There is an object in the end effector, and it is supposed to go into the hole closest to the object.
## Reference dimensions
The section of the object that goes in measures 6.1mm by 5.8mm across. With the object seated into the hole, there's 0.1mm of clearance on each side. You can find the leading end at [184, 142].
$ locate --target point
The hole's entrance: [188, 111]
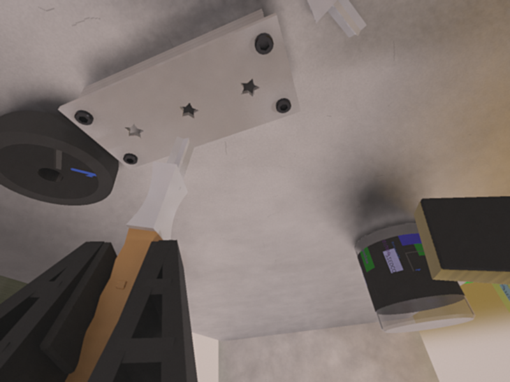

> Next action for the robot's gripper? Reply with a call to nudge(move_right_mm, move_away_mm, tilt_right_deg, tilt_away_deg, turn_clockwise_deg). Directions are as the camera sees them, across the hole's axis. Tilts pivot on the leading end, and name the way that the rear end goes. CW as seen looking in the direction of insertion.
nudge(0.1, 0.0, 10, -8, -20)
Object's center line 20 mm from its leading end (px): [165, 196]
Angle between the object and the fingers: 26°
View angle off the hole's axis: 37°
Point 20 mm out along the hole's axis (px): [184, 151]
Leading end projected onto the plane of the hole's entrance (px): [188, 110]
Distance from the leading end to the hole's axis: 0.1 mm
